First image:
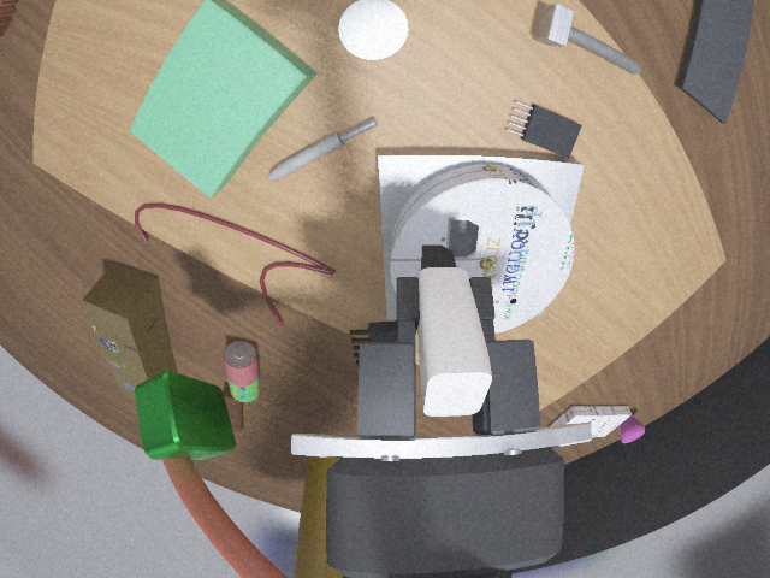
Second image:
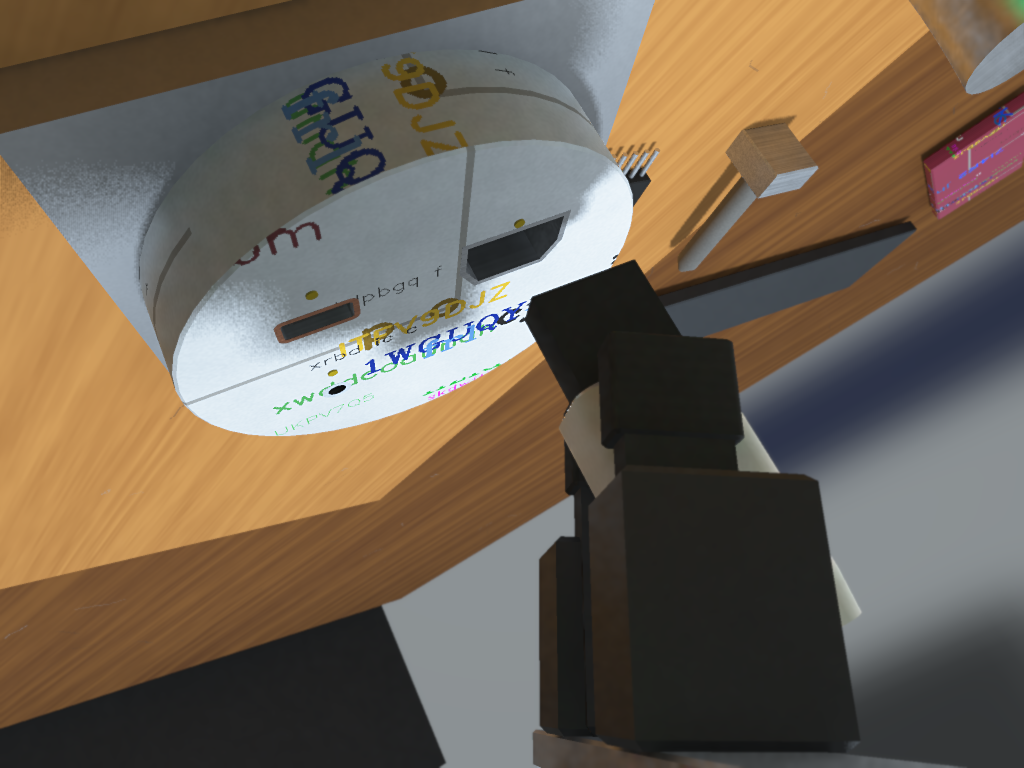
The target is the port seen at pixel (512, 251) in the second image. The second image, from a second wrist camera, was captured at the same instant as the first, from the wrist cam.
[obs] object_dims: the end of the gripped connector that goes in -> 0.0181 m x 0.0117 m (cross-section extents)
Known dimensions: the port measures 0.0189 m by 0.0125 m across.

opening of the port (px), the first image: [463, 239]
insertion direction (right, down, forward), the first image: [0.02, -0.64, 0.77]
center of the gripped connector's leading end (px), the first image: [436, 264]
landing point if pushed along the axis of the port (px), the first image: [431, 239]
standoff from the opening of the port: 19 mm
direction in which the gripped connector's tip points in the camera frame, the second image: [-0.44, -0.85, 0.30]
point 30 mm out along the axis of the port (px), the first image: [477, 282]
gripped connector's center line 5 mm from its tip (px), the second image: [590, 322]

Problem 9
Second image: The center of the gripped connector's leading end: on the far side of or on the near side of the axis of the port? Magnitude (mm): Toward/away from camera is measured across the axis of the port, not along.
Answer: near side, 13 mm

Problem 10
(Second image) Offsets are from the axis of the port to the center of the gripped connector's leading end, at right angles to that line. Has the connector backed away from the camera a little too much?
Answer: No
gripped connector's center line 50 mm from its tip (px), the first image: [452, 370]
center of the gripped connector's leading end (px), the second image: [575, 296]

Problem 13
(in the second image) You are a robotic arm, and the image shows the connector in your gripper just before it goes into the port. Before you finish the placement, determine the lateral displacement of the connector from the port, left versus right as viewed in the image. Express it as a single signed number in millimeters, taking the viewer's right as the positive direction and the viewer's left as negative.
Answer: +5 mm

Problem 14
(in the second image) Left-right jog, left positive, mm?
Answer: 5 mm

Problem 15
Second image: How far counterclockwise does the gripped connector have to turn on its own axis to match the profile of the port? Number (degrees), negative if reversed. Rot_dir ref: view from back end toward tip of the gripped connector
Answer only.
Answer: 1
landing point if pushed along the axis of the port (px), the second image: [522, 204]
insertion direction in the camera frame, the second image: [-0.44, -0.85, 0.30]
